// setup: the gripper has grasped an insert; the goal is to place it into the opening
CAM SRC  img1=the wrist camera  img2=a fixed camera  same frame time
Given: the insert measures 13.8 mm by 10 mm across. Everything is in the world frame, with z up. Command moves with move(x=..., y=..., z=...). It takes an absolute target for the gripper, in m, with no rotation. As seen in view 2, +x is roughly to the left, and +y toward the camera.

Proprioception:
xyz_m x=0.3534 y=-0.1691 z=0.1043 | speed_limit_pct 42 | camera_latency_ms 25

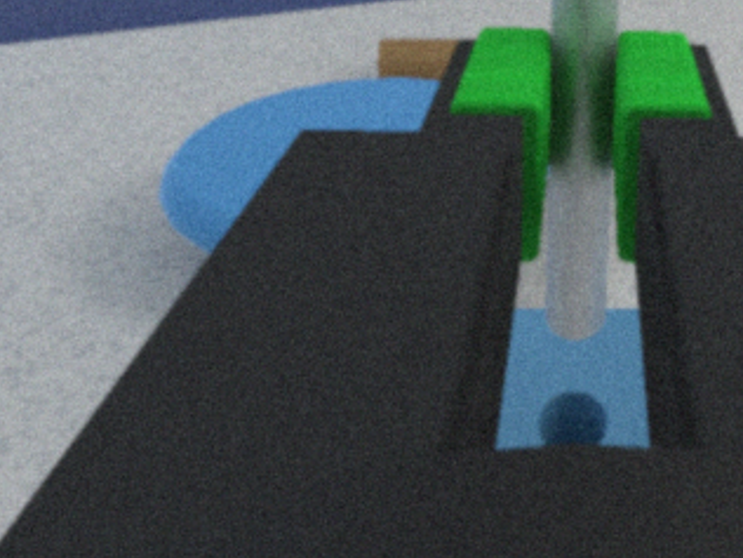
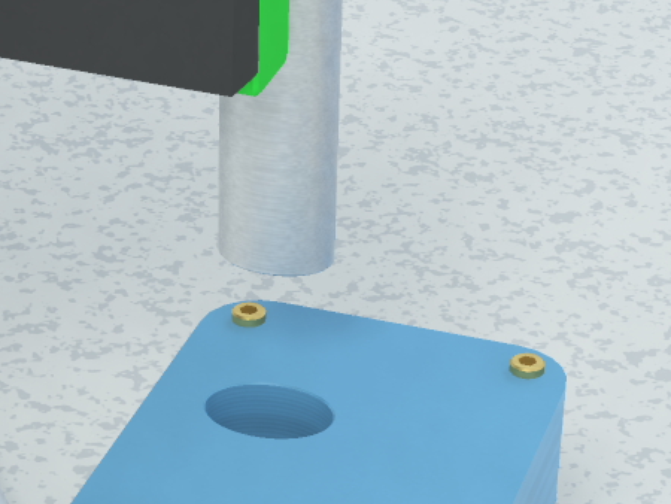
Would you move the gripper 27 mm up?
move(x=0.3534, y=-0.1691, z=0.1313)
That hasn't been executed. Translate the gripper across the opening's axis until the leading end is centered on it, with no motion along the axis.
move(x=0.3538, y=-0.1692, z=0.1043)
